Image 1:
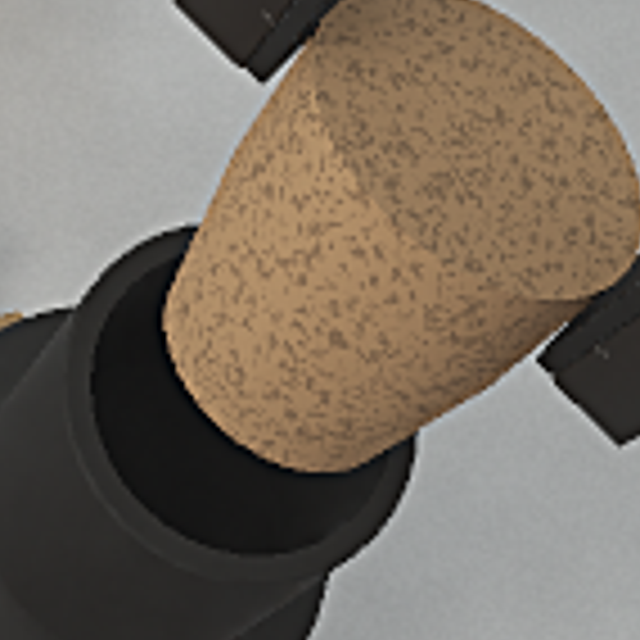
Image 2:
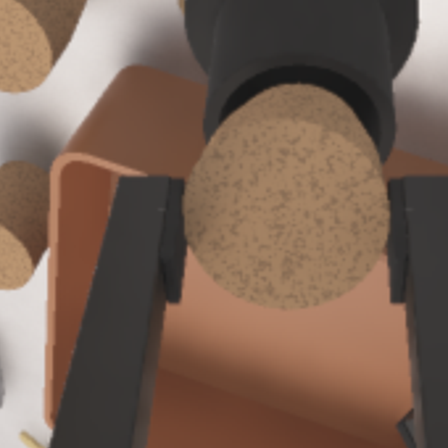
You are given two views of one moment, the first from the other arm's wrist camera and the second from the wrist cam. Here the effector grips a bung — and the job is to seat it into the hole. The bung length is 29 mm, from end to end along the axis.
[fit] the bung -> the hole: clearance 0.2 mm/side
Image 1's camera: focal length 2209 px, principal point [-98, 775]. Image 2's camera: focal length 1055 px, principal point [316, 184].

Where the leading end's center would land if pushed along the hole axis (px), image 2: [298, 125]

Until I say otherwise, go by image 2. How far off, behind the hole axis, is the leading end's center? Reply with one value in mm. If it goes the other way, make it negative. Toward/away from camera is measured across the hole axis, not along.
-1.7
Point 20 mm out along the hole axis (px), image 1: [333, 314]
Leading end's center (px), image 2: [297, 148]
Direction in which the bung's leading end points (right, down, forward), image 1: [-0.39, 0.43, 0.81]
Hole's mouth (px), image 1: [244, 400]
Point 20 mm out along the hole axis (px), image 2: [298, 207]
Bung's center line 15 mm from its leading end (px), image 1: [377, 251]

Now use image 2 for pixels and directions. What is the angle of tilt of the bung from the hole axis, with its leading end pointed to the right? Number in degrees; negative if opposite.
3
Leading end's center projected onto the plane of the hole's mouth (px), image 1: [253, 386]
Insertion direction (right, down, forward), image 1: [-0.22, 0.19, 0.96]

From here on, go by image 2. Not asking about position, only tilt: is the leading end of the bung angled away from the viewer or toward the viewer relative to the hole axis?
Away

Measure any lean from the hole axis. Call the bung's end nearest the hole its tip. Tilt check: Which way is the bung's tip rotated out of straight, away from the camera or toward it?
The tip is rotated 19° away from the camera.
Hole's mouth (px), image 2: [299, 132]
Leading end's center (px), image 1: [281, 358]
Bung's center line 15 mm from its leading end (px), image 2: [291, 181]
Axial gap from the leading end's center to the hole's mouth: 6.7 mm
